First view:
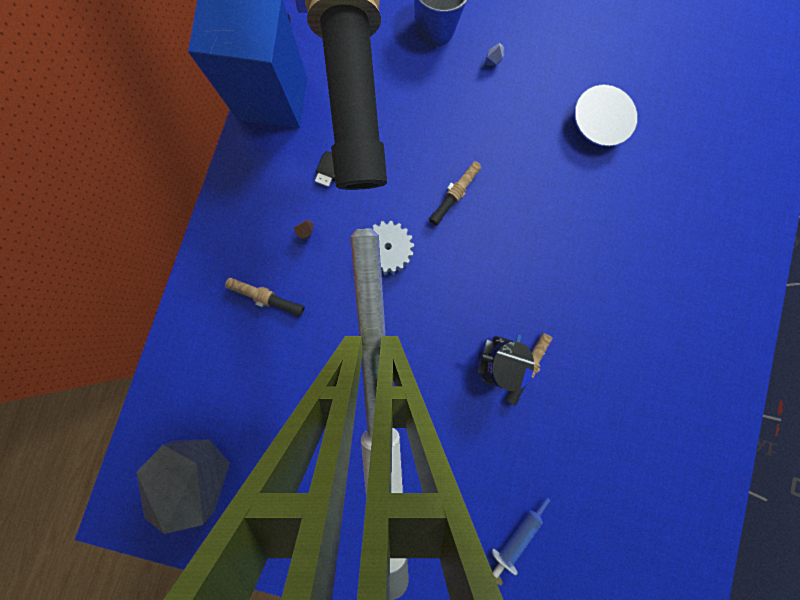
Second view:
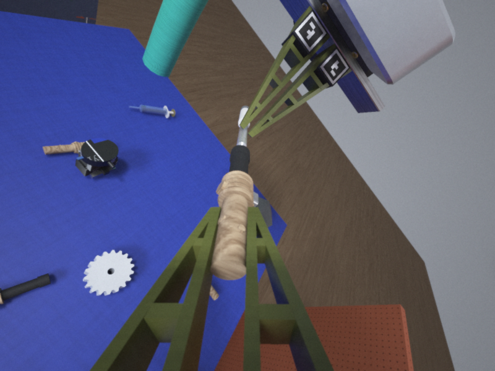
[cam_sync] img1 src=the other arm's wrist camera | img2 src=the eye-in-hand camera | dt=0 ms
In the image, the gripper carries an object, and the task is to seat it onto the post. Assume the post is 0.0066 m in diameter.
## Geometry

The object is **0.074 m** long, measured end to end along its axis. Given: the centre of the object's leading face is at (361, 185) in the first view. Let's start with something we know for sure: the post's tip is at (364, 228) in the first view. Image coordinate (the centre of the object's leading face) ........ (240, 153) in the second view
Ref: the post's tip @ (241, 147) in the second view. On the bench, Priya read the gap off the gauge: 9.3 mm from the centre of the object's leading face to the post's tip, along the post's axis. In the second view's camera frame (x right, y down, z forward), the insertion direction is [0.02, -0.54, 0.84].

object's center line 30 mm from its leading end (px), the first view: (345, 30)
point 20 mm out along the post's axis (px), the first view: (356, 132)
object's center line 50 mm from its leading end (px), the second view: (234, 212)
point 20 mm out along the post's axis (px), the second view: (239, 161)
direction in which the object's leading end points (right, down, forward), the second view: [0.02, -0.58, 0.81]
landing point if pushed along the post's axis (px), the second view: (241, 147)
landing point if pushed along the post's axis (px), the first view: (365, 228)

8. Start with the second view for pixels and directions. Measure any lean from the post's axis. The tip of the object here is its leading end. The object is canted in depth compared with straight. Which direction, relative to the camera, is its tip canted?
Toward the camera

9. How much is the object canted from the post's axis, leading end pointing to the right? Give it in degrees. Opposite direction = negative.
0

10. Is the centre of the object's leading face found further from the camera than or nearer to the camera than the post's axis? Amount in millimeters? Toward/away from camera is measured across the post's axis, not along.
nearer, 0.1 mm

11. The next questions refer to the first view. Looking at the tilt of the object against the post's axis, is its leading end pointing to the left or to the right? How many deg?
right, 2°

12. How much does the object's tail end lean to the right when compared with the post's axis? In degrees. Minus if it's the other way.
-2
